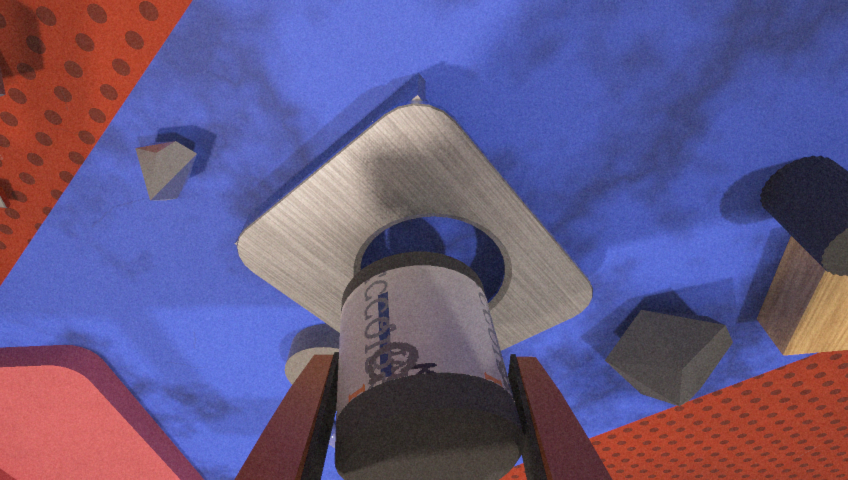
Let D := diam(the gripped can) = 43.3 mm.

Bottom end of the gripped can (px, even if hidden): (413, 299)
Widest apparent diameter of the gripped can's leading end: 128 px
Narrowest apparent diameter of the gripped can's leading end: 86 px
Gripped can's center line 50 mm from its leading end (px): (432, 466)
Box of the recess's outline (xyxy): [360, 219, 505, 325]
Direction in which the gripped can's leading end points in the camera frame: [-0.09, -0.65, 0.76]
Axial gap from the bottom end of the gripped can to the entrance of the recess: 6.8 mm
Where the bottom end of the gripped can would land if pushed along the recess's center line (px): (413, 284)
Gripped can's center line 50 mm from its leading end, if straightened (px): (407, 465)
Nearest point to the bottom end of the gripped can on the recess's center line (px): (432, 292)
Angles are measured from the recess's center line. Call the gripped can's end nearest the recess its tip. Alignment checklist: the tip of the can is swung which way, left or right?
left
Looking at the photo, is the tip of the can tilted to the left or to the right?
To the left.
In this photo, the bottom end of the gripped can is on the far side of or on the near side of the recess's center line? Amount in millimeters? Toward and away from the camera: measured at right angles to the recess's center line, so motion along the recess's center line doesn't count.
Far side, 3.1 mm
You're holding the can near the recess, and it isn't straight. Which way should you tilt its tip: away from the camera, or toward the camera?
away
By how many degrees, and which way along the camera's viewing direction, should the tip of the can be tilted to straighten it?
2° away from the camera
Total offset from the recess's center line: 6.6 mm
